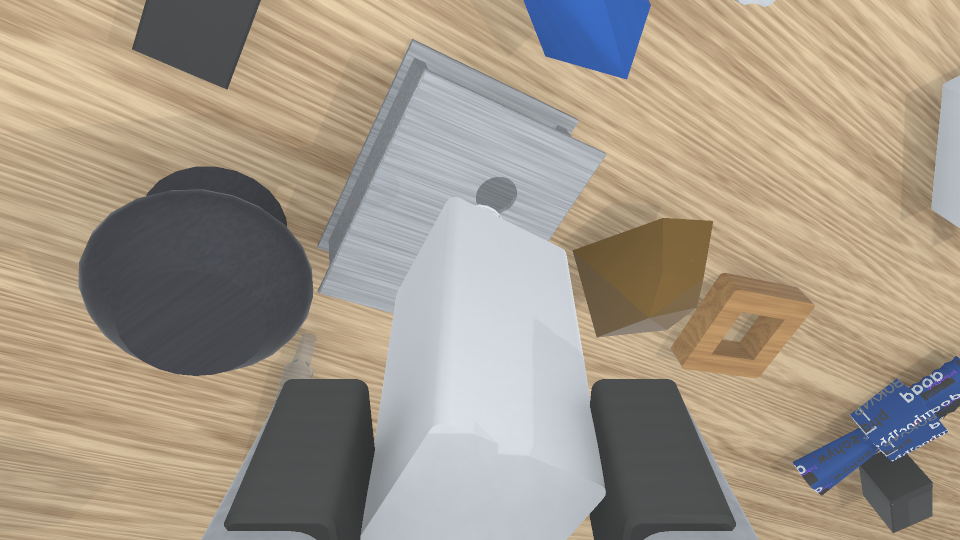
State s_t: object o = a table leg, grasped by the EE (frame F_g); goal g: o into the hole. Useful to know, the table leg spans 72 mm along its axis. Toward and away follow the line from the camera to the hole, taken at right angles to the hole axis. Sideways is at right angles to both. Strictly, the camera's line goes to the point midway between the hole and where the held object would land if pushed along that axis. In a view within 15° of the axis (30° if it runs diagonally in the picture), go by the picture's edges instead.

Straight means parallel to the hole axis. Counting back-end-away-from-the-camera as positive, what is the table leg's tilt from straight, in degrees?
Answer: -12 degrees
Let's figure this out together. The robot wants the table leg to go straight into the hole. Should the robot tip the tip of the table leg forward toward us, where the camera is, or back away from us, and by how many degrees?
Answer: Forward toward us, 12 degrees.
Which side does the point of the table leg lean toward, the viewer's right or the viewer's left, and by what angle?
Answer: The viewer's right, 8°
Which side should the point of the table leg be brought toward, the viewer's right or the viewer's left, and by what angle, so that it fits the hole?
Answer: The viewer's left, 8°
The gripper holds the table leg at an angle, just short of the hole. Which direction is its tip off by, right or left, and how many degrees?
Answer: Right, 8 degrees
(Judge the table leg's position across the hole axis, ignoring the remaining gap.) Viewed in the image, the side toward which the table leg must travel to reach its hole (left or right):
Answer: Right
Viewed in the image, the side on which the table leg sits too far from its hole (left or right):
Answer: Left
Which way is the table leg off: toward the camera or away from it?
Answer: Toward the camera, 11.8 mm.
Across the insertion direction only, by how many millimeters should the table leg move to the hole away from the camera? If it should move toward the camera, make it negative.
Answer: +11.8 mm
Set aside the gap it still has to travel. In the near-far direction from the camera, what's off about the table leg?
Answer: It's too near the camera.
